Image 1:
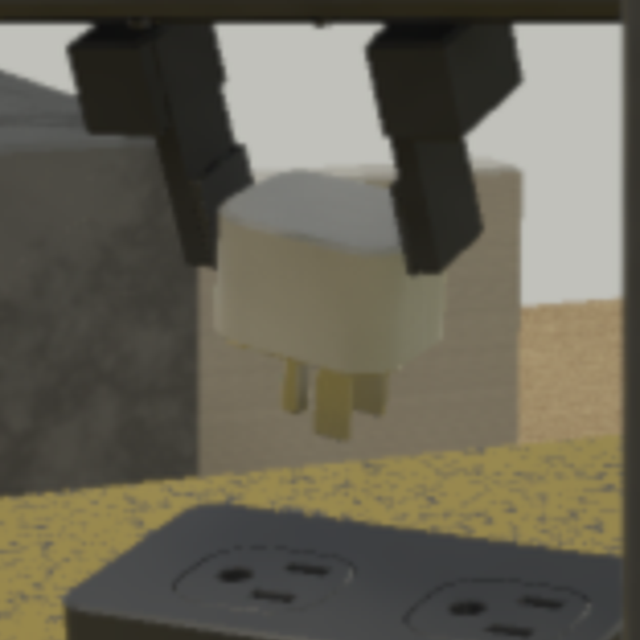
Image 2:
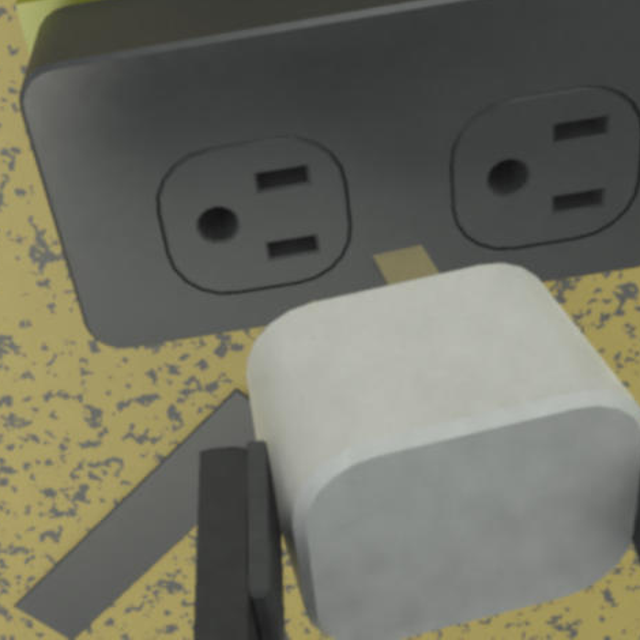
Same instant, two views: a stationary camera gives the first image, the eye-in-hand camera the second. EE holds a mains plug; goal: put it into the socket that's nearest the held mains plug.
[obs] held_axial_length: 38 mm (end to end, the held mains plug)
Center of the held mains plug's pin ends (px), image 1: x=323, y=417
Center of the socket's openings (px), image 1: x=264, y=578
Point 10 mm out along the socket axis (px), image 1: x=260, y=525
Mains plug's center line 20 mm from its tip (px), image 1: x=330, y=310
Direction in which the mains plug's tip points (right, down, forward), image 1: [-0.09, 0.90, 0.42]
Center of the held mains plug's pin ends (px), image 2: x=359, y=302
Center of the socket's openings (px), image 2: x=255, y=219
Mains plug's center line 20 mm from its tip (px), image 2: x=412, y=406
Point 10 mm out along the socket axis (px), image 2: x=260, y=255
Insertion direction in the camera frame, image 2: [-0.05, -0.53, 0.84]
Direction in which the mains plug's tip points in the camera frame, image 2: [-0.19, -0.52, 0.83]
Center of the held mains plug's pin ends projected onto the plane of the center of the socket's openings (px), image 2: x=328, y=185
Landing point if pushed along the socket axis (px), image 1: x=334, y=579

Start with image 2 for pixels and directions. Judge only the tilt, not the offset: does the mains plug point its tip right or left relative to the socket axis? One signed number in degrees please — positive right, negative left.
-8

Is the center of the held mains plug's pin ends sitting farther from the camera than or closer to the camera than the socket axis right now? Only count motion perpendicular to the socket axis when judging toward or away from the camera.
Closer

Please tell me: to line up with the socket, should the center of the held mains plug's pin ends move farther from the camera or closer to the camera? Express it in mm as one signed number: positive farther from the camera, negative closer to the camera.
3.3

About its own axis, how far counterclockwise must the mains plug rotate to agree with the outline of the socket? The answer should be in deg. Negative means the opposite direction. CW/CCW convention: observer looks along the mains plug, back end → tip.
2

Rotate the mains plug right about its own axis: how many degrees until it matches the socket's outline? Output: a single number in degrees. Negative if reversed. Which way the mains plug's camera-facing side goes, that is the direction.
-2

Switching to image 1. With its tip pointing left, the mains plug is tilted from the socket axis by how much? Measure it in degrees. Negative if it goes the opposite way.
6

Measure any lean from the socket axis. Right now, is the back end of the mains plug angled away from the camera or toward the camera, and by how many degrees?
Toward the camera, 4 degrees
